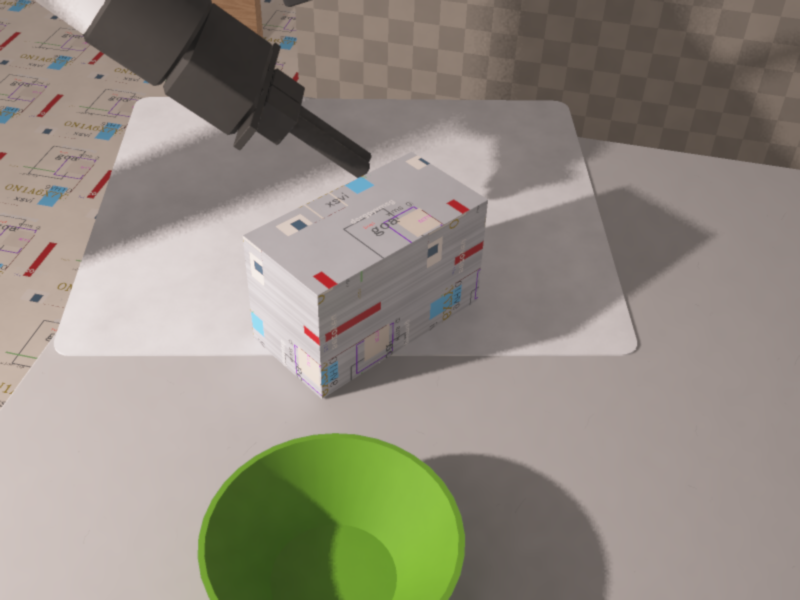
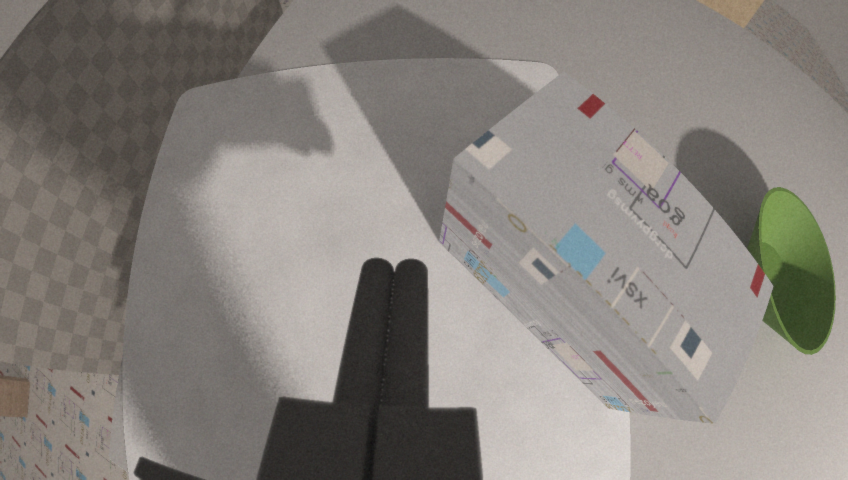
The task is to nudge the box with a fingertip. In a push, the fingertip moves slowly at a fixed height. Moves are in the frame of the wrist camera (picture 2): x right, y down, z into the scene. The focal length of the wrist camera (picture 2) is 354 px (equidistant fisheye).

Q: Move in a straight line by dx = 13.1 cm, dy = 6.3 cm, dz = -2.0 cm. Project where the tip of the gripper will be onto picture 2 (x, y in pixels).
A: (679, 401)

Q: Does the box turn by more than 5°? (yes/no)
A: yes
